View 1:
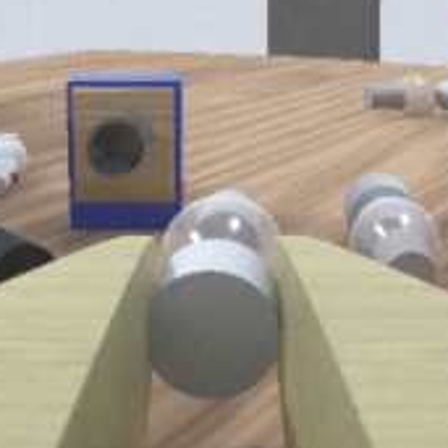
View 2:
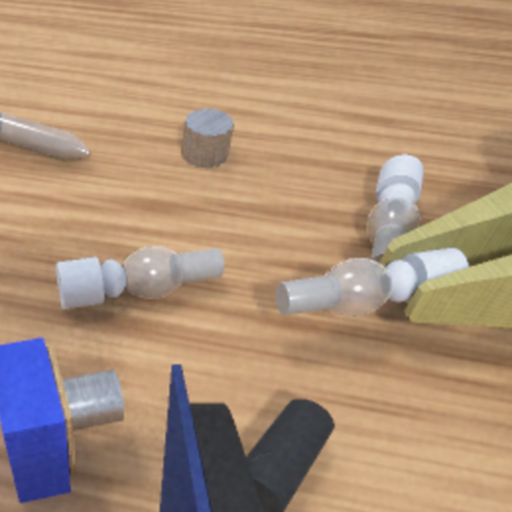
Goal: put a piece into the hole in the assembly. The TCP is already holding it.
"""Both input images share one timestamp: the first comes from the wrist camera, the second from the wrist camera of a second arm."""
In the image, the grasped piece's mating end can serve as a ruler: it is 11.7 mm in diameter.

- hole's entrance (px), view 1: [117, 148]
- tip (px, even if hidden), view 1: [229, 219]
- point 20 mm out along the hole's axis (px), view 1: [109, 162]
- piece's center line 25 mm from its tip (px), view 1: [223, 254]
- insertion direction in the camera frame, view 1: [0.01, -0.27, 0.96]
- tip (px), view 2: [282, 299]
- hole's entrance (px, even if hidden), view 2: [117, 395]
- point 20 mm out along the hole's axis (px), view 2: [179, 382]
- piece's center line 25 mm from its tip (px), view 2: [348, 288]
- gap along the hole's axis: 67.5 mm
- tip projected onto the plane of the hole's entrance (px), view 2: [96, 333]
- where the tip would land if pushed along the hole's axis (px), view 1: [228, 157]
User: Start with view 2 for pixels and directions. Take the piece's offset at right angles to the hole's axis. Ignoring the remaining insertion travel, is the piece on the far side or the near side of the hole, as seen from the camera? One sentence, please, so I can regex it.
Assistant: It is on the far side.
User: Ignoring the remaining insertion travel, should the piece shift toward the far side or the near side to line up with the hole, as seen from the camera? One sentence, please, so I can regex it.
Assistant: It should shift toward the near side.
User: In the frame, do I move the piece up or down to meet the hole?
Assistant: down
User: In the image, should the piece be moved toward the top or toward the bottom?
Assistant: Bottom
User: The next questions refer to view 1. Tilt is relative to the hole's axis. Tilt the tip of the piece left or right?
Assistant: Left
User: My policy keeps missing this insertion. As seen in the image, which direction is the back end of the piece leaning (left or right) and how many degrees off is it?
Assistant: Left, 2 degrees
